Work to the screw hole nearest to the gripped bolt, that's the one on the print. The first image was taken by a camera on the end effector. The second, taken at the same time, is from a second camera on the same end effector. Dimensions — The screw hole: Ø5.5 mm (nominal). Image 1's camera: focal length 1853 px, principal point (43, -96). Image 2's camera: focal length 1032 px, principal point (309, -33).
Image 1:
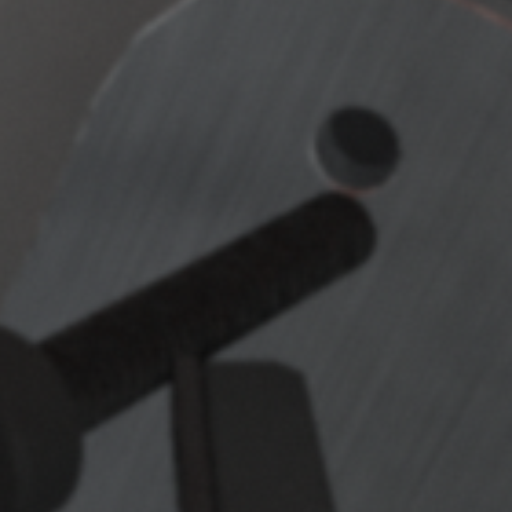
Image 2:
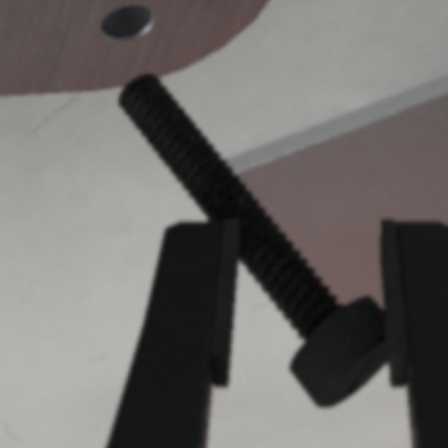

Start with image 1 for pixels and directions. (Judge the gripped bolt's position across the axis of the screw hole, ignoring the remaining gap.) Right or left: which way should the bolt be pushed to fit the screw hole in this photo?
It should be pushed to the left.
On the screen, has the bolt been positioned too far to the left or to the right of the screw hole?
It has been positioned too far to the right.
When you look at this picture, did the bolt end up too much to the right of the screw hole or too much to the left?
right
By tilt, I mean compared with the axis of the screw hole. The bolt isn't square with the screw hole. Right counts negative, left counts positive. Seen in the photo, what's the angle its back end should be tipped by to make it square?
-18°
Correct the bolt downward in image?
No
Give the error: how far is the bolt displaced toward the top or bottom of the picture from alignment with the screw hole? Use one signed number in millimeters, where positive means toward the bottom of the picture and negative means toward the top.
+1.6 mm
